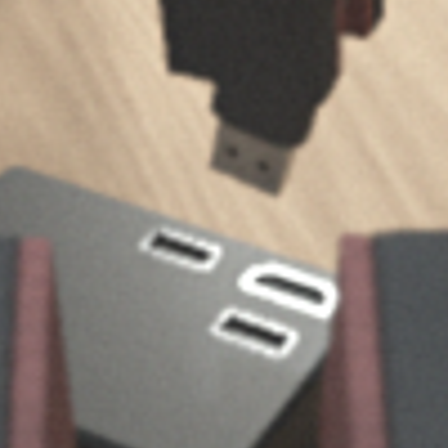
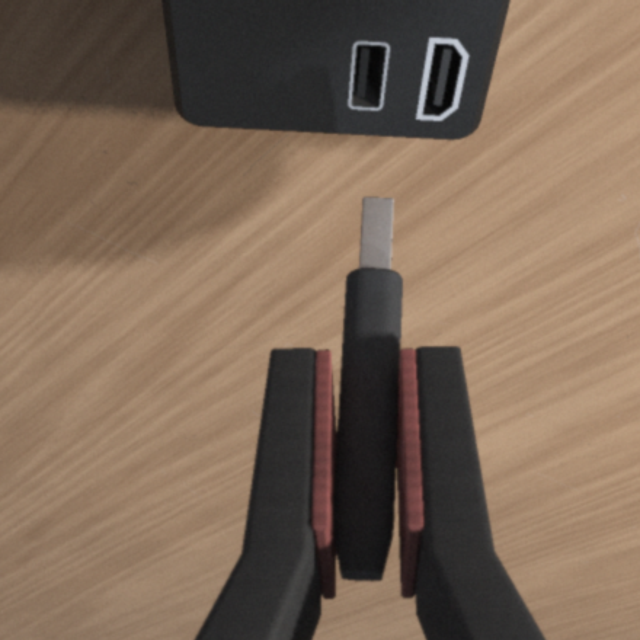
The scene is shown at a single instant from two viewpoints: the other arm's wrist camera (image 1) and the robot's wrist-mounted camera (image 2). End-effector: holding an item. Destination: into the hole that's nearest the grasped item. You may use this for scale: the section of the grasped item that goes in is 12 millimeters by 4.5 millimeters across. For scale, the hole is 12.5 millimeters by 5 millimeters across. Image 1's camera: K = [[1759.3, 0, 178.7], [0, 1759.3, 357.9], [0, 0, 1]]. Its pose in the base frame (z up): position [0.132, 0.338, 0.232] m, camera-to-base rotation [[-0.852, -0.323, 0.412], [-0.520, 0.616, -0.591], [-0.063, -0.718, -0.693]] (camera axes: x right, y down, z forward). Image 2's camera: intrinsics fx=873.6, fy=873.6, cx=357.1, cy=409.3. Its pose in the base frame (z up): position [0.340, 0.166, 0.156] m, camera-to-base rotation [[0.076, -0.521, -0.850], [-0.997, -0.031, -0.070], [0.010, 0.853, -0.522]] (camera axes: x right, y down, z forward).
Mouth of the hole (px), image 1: (254, 333)
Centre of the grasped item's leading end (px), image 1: (248, 175)
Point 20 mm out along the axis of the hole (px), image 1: (250, 241)
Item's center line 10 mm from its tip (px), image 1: (258, 130)
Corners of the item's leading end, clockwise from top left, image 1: (219, 150), (289, 182), (277, 200), (207, 168)
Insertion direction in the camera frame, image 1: [0.06, 0.72, 0.69]
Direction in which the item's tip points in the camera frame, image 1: [-0.12, 0.59, 0.79]
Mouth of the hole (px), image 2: (368, 77)
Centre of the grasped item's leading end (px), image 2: (378, 218)
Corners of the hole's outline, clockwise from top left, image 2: (356, 43), (387, 45), (379, 108), (351, 106)
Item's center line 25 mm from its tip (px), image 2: (370, 375)
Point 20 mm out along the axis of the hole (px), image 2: (370, 160)
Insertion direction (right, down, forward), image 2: [-0.01, -0.85, 0.52]
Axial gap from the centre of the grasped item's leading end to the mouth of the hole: 0.0326 m
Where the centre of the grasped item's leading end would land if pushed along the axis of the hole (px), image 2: (373, 75)
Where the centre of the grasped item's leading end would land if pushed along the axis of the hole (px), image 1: (255, 329)
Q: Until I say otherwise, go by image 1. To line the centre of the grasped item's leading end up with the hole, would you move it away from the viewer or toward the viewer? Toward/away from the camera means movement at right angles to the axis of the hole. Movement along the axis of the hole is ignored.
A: Toward
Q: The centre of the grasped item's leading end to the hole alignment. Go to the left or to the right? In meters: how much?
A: 0.0001 m left
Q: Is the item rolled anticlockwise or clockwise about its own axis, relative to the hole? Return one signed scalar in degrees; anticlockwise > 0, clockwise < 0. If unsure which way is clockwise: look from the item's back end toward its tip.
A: 5
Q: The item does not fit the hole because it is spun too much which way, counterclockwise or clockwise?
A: counterclockwise
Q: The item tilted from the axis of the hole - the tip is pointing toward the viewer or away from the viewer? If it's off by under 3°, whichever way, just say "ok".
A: Away
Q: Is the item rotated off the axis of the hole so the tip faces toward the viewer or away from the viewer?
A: Away
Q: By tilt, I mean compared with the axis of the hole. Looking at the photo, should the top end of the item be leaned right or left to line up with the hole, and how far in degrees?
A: Left, 11°
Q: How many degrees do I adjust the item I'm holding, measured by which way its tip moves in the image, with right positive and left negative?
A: 11°
